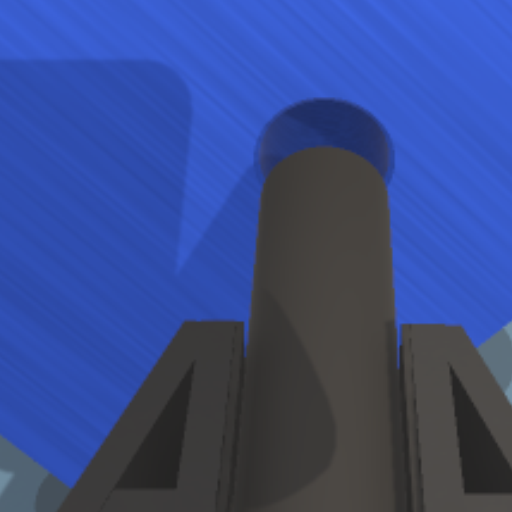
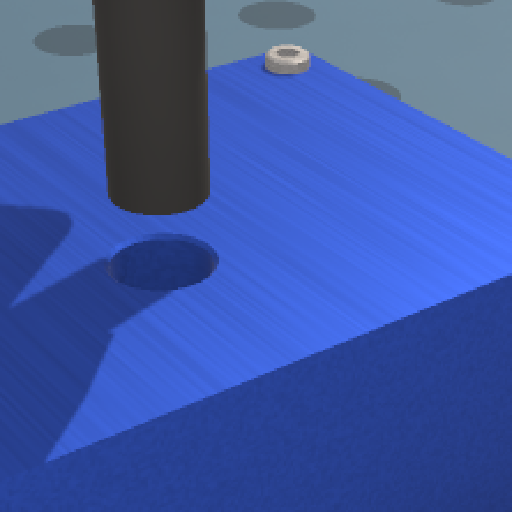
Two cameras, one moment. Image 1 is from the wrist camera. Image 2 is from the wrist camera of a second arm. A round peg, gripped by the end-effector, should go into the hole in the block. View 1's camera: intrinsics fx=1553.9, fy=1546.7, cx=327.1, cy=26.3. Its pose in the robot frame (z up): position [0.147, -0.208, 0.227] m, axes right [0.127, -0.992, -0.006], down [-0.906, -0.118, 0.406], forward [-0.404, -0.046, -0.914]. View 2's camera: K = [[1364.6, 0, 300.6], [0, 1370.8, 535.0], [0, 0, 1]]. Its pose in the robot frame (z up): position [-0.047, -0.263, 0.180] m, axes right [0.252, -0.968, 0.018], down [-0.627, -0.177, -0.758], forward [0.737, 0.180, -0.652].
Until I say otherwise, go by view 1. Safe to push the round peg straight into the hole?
Yes. It's lined up and straight, so slide it straight in.
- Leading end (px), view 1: (324, 203)
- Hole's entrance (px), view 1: (324, 160)
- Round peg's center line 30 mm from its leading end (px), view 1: (321, 430)
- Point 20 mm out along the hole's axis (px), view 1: (322, 284)
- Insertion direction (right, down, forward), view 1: [0.01, -0.41, 0.91]
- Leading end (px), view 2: (159, 191)
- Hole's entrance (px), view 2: (161, 260)
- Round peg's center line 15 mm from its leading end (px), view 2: (151, 52)
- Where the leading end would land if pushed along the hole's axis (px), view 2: (162, 259)
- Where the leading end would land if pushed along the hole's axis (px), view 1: (325, 156)
